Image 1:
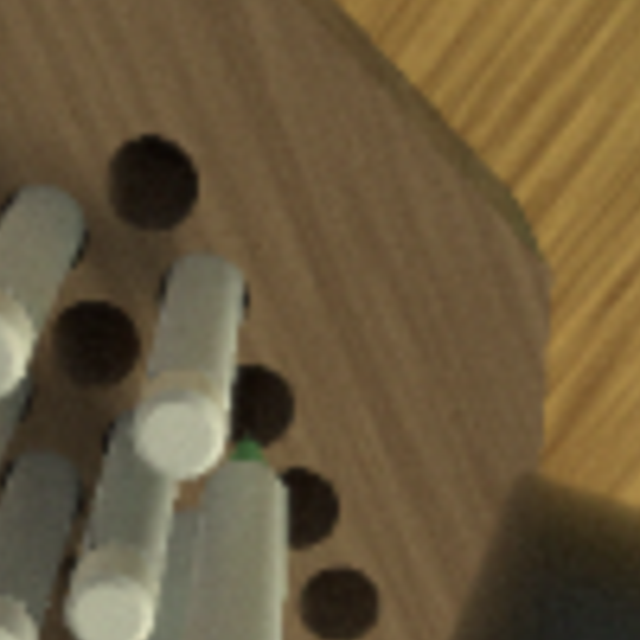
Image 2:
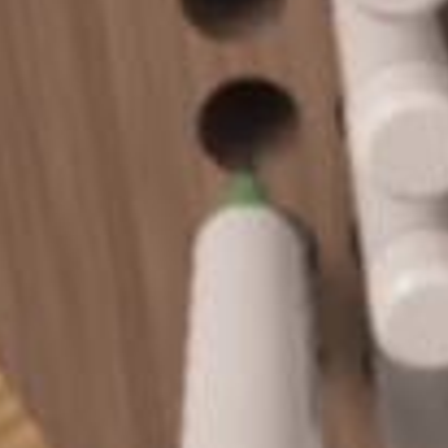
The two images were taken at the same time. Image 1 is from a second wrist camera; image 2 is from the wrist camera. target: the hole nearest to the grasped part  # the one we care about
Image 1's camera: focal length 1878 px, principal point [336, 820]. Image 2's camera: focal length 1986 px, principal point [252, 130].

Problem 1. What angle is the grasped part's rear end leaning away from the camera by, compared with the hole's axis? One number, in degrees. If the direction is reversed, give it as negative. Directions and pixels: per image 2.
0
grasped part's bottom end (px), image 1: [249, 436]
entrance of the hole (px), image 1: [251, 407]
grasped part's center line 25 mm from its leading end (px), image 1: [243, 513]
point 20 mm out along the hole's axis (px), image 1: [247, 462]
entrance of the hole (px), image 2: [249, 126]
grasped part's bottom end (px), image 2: [248, 168]
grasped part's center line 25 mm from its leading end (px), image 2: [248, 273]
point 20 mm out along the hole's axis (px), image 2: [249, 199]
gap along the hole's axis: 11.6 mm
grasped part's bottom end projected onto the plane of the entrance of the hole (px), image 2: [248, 128]
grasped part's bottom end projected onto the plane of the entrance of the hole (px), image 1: [251, 405]
